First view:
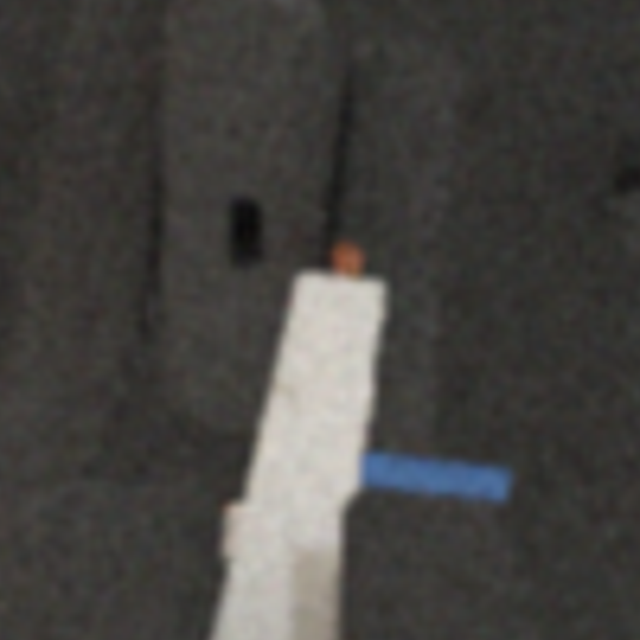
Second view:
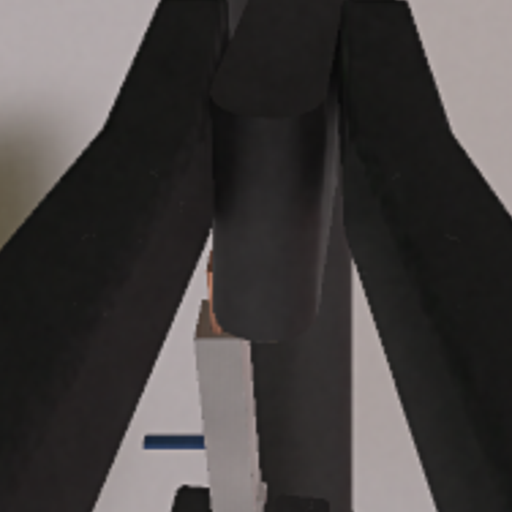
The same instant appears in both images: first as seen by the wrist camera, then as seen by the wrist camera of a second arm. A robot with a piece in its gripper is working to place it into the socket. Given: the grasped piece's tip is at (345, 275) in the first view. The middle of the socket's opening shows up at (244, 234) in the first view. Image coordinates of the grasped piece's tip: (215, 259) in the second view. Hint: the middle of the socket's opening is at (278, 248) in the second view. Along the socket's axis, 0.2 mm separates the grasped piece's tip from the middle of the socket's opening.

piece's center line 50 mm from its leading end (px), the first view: (286, 598)
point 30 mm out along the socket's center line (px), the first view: (221, 405)
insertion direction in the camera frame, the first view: [-0.02, -0.45, 0.89]
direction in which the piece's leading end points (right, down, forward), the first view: [0.04, -0.43, 0.90]
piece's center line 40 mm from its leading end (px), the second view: (235, 479)
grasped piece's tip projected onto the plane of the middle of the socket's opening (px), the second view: (215, 258)
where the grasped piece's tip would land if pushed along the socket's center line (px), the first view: (345, 274)
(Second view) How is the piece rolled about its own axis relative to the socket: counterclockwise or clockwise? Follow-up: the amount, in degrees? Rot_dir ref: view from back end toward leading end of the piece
clockwise, 3.5°
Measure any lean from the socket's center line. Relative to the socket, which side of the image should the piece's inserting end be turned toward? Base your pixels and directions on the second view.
Right
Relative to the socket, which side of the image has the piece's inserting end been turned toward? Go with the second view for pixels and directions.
Left
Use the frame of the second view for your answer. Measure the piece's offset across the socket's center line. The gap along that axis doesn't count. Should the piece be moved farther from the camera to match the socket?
Yes
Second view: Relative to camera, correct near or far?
Far
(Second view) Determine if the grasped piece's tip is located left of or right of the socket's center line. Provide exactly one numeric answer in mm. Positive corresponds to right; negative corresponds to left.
-8.3
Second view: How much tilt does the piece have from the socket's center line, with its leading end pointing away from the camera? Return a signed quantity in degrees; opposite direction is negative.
-0.4
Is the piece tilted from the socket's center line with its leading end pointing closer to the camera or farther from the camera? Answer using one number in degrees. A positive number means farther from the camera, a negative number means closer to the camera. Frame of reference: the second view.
-0.4
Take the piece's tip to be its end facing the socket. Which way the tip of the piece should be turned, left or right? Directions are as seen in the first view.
It should be turned to the left.
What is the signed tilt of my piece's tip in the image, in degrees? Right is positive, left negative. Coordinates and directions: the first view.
3.5°
